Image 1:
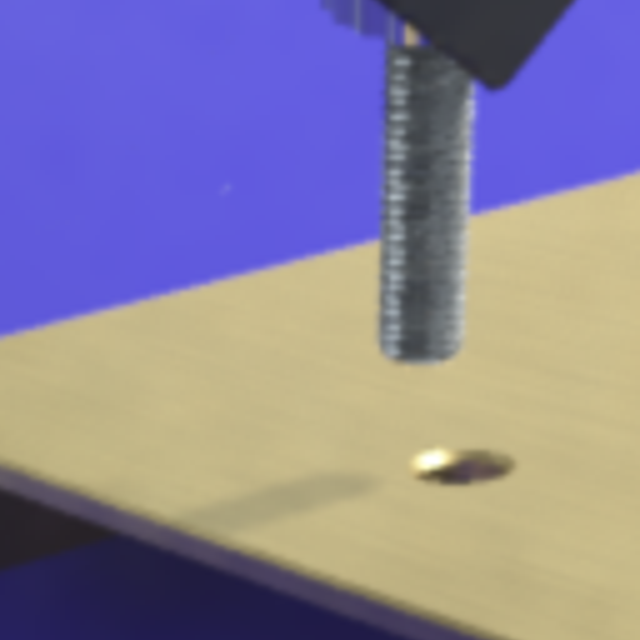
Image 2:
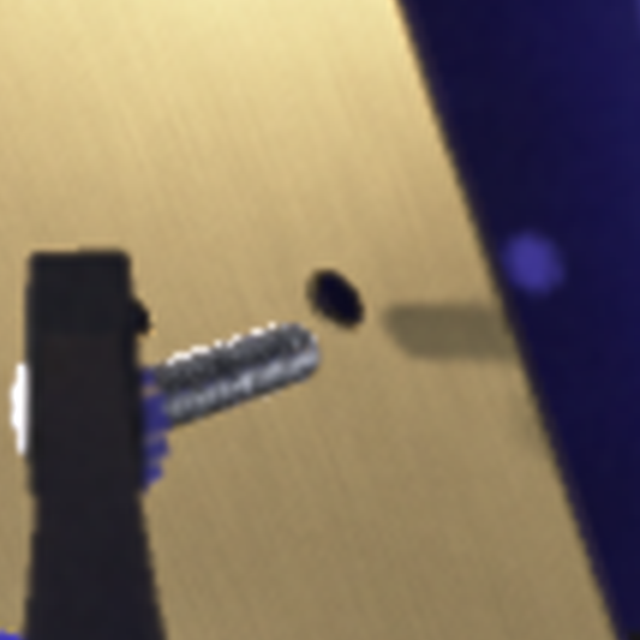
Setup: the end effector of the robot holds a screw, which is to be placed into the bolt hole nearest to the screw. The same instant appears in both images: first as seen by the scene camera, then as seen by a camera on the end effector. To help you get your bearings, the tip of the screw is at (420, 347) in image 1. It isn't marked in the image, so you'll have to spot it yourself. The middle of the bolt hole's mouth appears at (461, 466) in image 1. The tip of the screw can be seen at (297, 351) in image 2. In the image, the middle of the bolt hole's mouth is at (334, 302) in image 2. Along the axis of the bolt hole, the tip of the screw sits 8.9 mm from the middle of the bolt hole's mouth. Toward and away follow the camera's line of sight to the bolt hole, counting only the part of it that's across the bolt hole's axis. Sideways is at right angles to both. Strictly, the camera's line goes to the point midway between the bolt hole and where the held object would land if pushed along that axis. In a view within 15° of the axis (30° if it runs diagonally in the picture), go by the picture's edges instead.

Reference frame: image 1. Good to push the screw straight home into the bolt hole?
No. Tilt the screw's rear end 4.2 deg left and 15.5 deg away from the camera, pivoting on its tip. Move the screw 2.5 mm right and 0.7 mm away from the camera. Then push it straight in.
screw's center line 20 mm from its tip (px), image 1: (429, 78)
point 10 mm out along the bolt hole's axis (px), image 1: (455, 326)
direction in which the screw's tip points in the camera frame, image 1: [-0.01, 0.80, 0.60]
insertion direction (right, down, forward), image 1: [0.06, 0.93, 0.36]
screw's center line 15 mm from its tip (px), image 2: (193, 386)
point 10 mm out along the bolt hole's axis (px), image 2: (269, 347)
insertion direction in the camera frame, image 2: [0.67, -0.44, 0.59]
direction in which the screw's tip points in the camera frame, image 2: [0.66, -0.19, 0.73]
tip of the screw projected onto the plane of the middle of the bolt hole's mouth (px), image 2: (354, 310)
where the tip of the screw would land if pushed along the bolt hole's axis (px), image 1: (426, 471)
